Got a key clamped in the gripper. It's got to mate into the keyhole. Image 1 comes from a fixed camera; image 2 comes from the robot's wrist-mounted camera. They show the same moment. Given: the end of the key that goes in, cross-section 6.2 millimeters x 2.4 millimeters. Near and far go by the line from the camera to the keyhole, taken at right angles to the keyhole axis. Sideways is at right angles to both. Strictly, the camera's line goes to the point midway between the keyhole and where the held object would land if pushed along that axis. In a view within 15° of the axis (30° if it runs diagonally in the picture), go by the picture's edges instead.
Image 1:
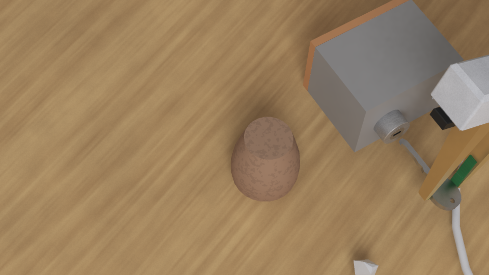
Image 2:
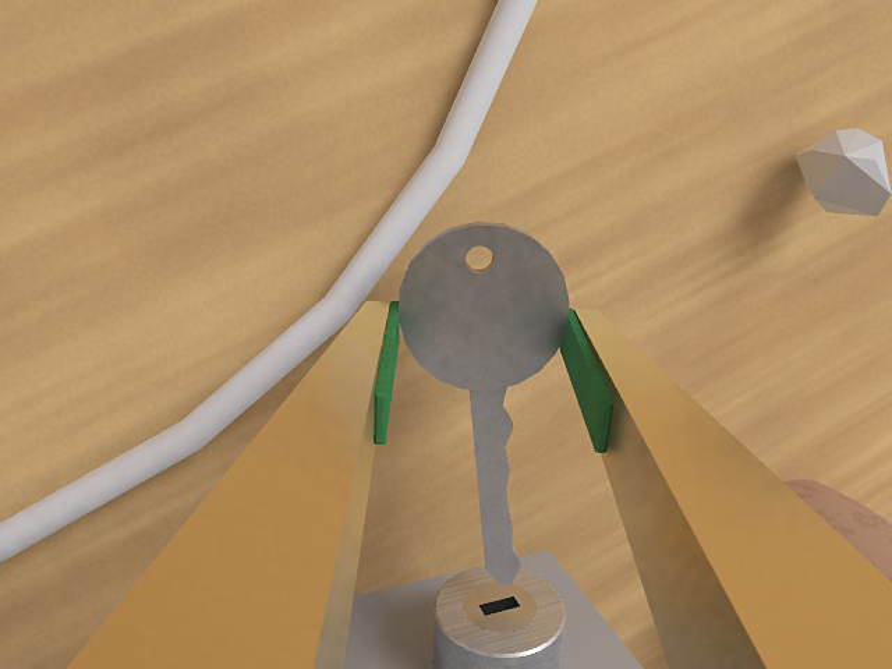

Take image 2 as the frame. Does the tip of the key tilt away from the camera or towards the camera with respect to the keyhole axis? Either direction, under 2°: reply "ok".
towards

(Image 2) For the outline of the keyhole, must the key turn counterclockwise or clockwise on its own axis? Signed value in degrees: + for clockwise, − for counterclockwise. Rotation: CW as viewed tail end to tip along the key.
-21

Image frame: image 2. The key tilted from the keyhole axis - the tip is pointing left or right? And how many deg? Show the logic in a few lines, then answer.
Tip at [505, 579]
50 mm back along its center line: [481, 281]
If it were straight, that would be at [521, 287]
The difference has a component of 40.9 px left
At about 7.06 px/mm, that's 40.9 / 7.06 = 5.8 mm
Its tail end leans asin(5.8 / 50) = 7° that way, so its tip points right
So: right, 7°

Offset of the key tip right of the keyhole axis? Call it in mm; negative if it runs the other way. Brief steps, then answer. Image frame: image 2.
Tip at [505, 579], keyhole at [499, 606]
Gap along the axis ≈ 5.2 mm
Pushed straight in, it lands at [504, 604]
Its miss has a component of 4.4 px right
Scale that way ≈ 6.07 px/mm
Offset = 4.4 / 6.07 = 0.7 mm
So: 0.7
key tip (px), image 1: [400, 139]
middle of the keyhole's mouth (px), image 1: [397, 133]
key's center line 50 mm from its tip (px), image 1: [447, 197]
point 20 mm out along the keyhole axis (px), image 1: [414, 155]
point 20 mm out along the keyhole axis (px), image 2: [504, 503]
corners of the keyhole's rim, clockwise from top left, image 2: [478, 605], [513, 596], [520, 606], [484, 616]
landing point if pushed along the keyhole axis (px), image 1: [396, 134]

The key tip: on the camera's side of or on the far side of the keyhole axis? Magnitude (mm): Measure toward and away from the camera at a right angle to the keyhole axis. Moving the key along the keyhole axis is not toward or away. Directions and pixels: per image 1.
camera's side, 0.4 mm

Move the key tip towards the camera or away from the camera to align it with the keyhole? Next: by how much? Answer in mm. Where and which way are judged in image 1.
away, 0.4 mm
